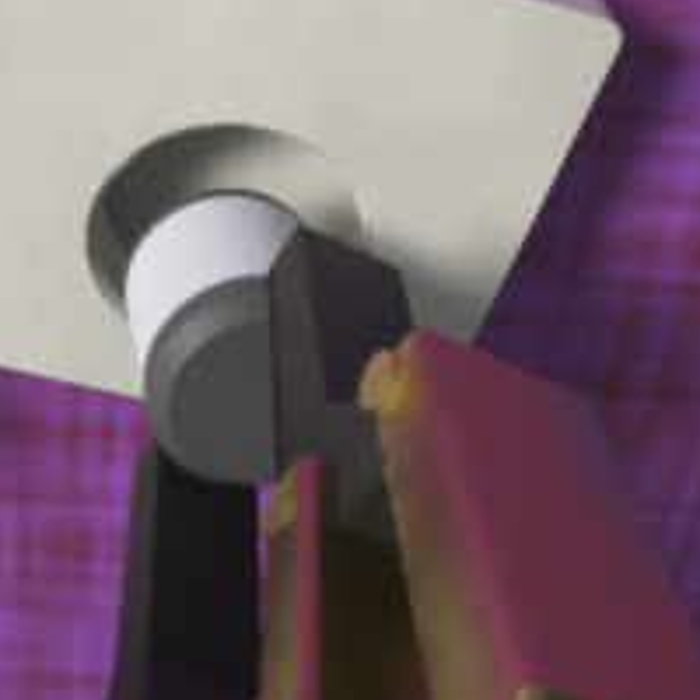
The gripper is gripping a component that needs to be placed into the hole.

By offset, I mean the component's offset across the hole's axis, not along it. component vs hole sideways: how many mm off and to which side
1.0 mm, left
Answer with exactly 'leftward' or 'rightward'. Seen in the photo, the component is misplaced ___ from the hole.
leftward
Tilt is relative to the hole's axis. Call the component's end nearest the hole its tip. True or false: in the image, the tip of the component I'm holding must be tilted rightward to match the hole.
True
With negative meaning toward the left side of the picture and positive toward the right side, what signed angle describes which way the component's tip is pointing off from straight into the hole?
-9.2°
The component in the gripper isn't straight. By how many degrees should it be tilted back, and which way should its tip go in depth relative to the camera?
7.7°, tip toward the camera
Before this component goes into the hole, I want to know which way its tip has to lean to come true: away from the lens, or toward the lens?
Toward the lens
